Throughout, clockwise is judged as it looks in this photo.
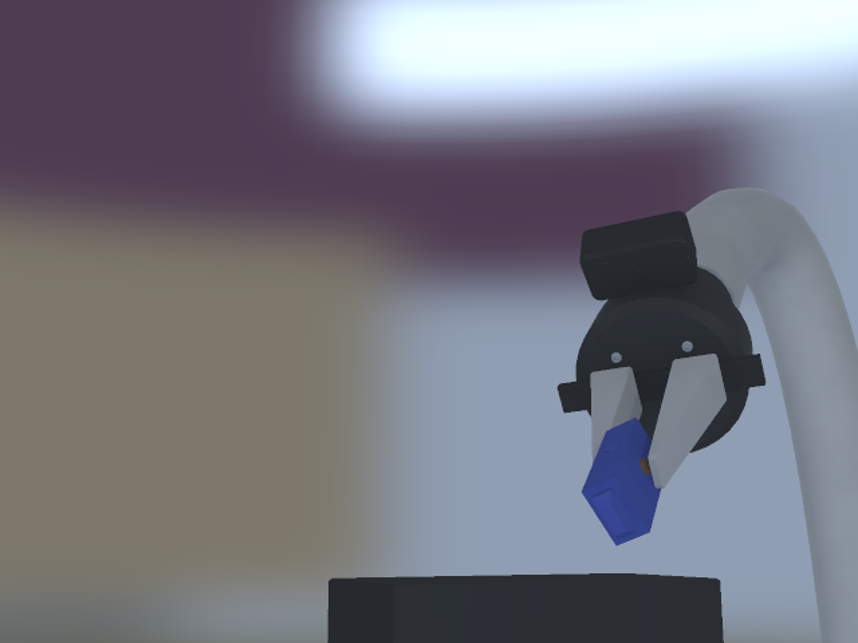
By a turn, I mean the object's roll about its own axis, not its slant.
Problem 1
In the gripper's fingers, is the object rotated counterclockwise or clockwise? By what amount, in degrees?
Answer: Counterclockwise, 18 deg
